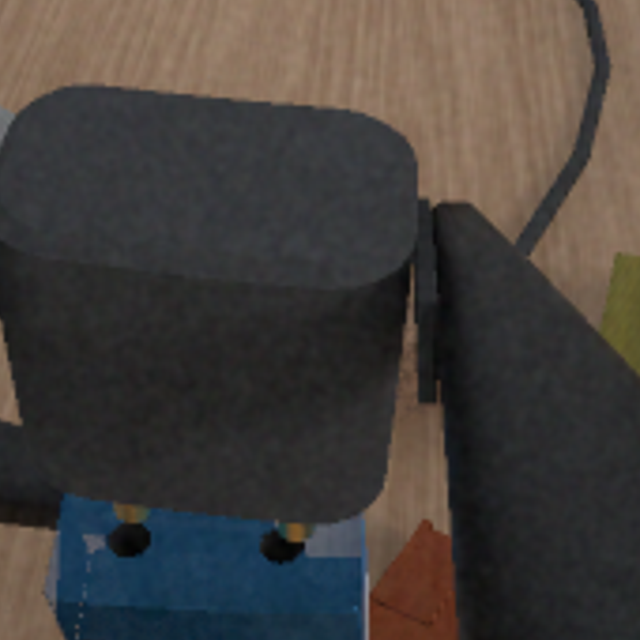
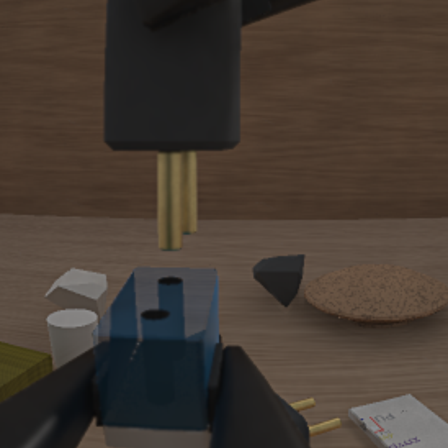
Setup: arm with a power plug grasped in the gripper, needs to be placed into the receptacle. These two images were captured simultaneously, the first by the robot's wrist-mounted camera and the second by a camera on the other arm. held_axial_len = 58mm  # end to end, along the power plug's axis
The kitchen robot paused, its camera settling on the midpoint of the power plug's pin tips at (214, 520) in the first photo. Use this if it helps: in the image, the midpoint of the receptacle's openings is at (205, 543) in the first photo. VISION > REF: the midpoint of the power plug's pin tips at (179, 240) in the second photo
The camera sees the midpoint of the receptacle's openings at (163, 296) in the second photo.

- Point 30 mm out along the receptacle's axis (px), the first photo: (172, 403)
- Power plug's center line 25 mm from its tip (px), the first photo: (208, 396)
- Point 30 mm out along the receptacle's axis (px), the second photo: (158, 145)
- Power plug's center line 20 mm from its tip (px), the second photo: (178, 139)
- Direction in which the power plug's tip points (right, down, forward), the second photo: [0.00, 1.00, 0.00]
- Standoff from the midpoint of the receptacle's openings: 10.9 mm
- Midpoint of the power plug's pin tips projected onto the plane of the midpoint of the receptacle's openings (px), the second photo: (181, 292)
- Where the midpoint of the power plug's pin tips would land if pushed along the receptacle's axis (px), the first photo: (224, 565)
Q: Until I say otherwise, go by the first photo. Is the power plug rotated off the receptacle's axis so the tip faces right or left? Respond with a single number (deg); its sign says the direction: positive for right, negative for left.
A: -5
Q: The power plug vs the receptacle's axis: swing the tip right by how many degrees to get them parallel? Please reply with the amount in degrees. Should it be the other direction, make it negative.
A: +5
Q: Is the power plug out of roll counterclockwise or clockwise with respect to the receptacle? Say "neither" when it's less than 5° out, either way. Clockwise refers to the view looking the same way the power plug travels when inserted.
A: neither
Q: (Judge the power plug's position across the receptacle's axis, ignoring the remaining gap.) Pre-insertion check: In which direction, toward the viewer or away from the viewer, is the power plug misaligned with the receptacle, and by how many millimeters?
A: Toward the viewer, 3.8 mm
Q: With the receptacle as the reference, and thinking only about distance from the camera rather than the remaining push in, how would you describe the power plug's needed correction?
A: Further from the camera
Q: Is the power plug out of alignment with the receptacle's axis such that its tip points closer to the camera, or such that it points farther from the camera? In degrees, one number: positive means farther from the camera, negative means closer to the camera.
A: +1
